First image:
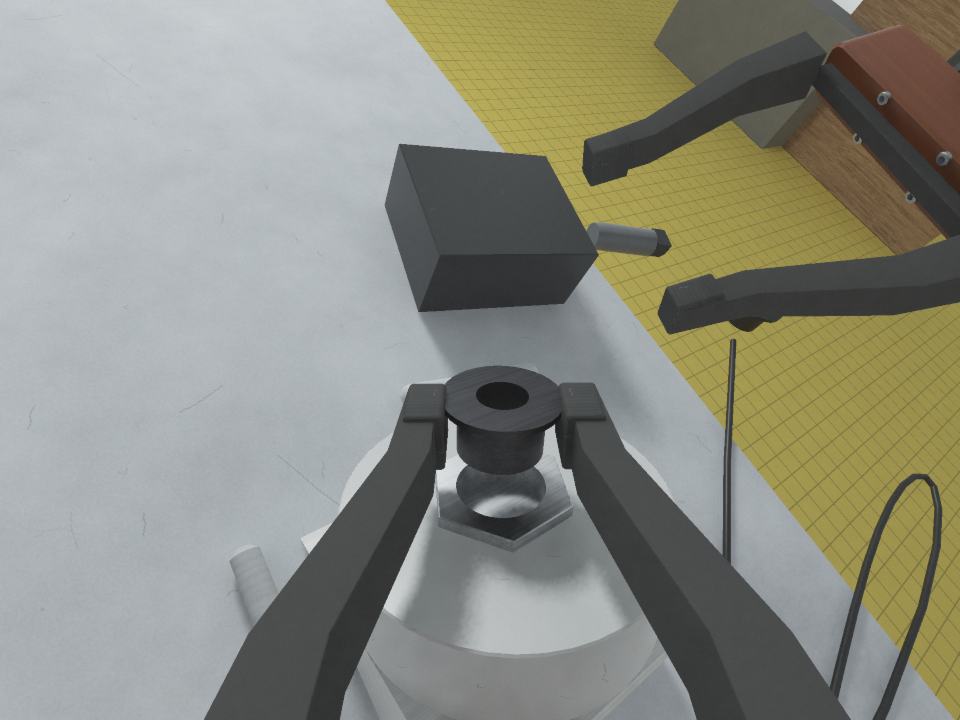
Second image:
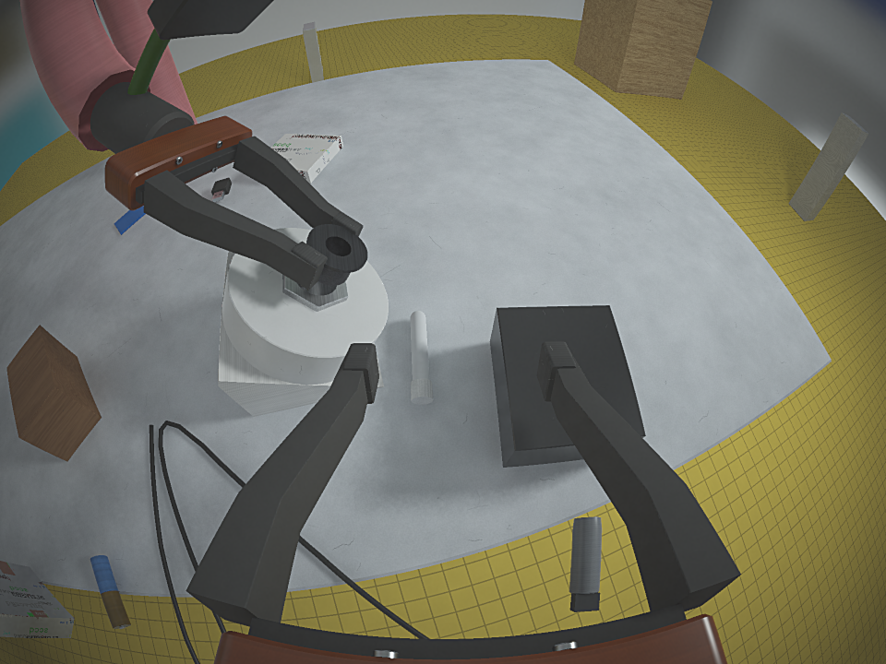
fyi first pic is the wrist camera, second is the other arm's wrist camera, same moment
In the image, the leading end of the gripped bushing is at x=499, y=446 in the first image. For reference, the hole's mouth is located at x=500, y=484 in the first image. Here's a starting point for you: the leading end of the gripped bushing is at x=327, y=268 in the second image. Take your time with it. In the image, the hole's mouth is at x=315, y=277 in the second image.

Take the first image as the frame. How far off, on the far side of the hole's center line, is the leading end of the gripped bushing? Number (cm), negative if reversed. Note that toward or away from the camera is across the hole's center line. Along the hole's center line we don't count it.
+0.4

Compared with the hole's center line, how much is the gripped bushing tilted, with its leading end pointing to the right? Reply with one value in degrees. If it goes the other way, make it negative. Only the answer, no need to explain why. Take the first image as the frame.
-1
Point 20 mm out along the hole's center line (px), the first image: x=502, y=429
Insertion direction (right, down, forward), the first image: [-0.01, 0.87, 0.50]
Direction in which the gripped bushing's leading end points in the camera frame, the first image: [-0.02, 0.88, 0.48]
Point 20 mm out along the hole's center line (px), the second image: x=326, y=253
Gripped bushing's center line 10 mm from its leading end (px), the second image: x=333, y=255
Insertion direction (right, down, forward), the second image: [-0.50, 0.58, 0.64]
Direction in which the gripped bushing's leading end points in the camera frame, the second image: [-0.52, 0.55, 0.65]
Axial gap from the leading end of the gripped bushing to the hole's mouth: 1.1 cm
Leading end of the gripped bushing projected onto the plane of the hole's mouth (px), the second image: x=321, y=281
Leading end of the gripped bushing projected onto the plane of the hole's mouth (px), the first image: x=498, y=475
